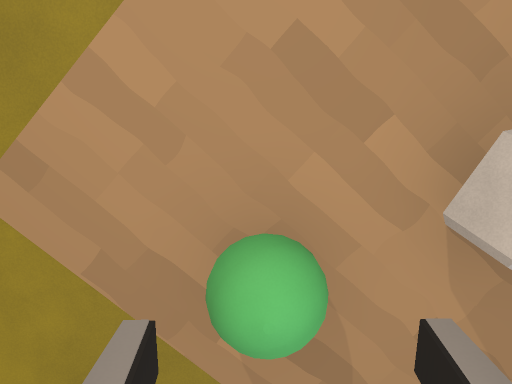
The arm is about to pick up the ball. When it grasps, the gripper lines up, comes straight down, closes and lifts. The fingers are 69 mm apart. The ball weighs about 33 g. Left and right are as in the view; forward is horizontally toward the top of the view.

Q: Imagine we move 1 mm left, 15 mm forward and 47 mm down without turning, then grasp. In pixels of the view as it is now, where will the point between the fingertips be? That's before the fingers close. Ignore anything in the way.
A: (275, 230)

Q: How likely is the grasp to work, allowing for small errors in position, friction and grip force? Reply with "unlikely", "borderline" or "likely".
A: unlikely

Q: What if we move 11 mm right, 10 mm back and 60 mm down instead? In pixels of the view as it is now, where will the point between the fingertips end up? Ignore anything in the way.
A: (302, 276)

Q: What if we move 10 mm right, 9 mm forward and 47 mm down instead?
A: (304, 247)

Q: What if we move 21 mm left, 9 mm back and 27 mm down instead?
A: (216, 321)

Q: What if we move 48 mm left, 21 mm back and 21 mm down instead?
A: (131, 364)
